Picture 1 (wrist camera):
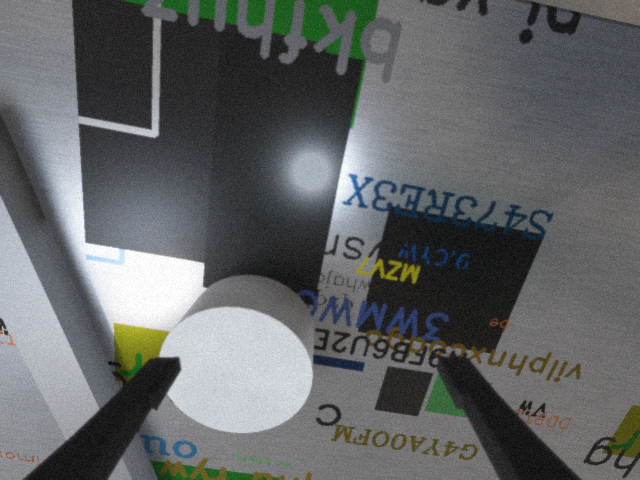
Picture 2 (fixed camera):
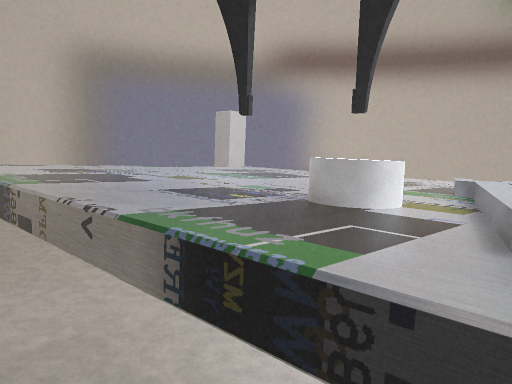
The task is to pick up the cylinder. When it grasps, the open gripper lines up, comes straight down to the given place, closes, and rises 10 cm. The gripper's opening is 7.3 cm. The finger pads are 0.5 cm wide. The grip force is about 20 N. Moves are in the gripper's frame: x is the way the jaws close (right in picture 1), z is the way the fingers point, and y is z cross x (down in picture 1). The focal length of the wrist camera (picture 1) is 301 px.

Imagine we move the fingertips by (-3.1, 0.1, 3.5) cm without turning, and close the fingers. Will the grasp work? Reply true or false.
false

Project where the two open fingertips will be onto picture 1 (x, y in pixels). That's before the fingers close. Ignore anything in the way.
(141, 303) and (325, 303)

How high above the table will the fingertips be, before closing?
2.1 cm
